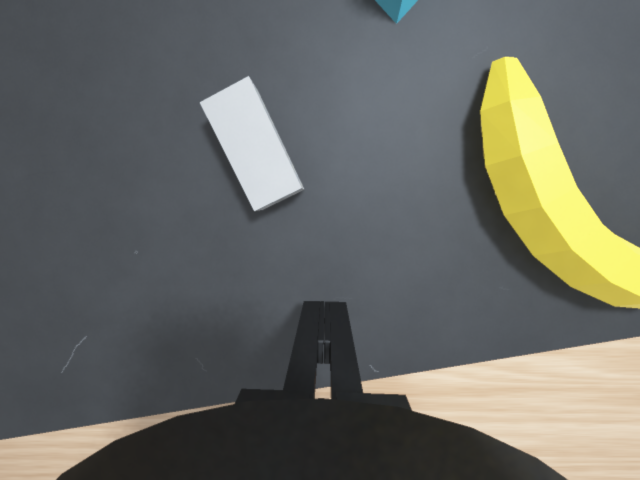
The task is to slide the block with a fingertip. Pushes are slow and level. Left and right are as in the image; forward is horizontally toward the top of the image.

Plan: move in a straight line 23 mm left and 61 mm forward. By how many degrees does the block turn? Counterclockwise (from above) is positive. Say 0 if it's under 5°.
0

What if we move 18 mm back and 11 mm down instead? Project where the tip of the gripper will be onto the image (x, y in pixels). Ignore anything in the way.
[324, 330]

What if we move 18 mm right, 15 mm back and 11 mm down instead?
[355, 326]
